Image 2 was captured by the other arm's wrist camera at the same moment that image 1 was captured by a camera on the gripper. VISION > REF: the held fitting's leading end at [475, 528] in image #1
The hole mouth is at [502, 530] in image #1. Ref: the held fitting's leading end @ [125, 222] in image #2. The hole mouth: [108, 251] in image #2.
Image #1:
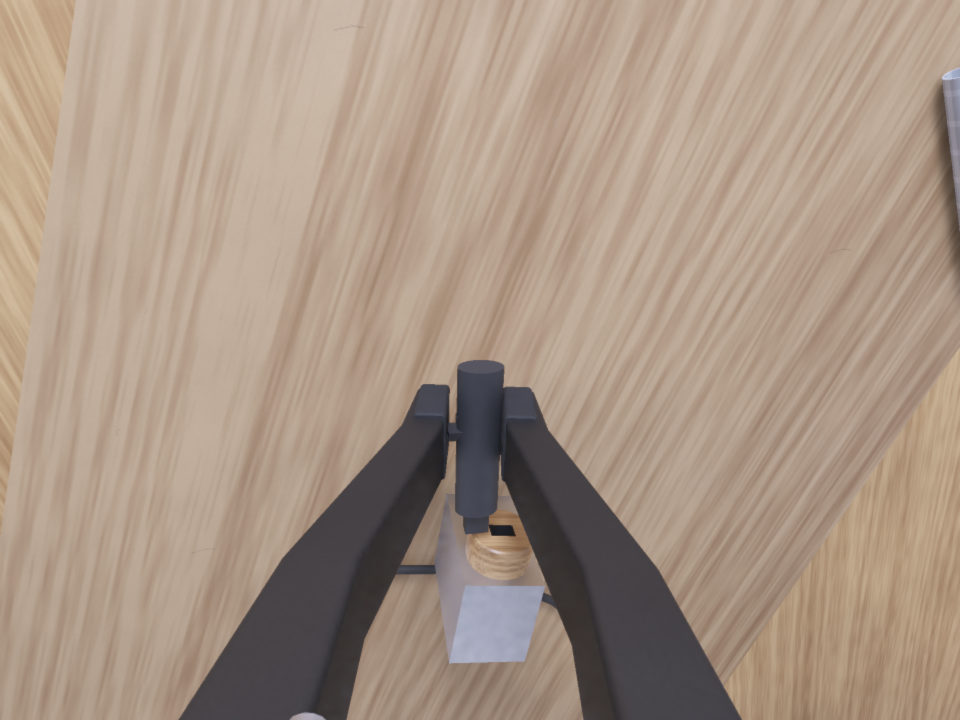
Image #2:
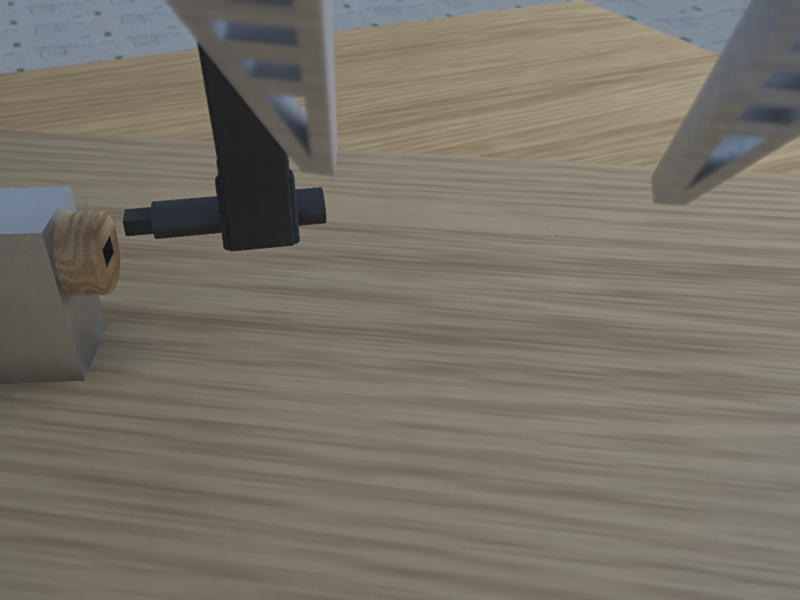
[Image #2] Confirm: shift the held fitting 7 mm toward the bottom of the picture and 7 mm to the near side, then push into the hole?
No. Tilt the held fitting's back end 3 deg toward the bottom of the picture and 7 deg to the near side, pivoting on its leading end. Then make that move, and slide it straight in.
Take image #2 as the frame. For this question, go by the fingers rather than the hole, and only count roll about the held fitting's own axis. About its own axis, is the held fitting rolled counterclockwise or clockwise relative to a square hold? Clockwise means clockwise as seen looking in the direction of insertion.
counterclockwise
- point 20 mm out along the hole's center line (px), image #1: [514, 476]
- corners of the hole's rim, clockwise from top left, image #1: [488, 524], [512, 525], [516, 536], [491, 535]
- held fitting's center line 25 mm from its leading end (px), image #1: [477, 458]
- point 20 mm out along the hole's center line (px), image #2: [185, 248]
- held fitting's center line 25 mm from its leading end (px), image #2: [219, 214]
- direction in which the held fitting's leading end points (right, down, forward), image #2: [-0.98, 0.11, -0.16]
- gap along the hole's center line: 3 mm
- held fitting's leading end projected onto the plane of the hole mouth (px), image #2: [114, 223]
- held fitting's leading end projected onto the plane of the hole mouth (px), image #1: [473, 536]
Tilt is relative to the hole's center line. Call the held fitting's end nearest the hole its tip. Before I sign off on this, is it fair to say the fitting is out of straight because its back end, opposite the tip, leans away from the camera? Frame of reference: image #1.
No
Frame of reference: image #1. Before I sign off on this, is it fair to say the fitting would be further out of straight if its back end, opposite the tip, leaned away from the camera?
No
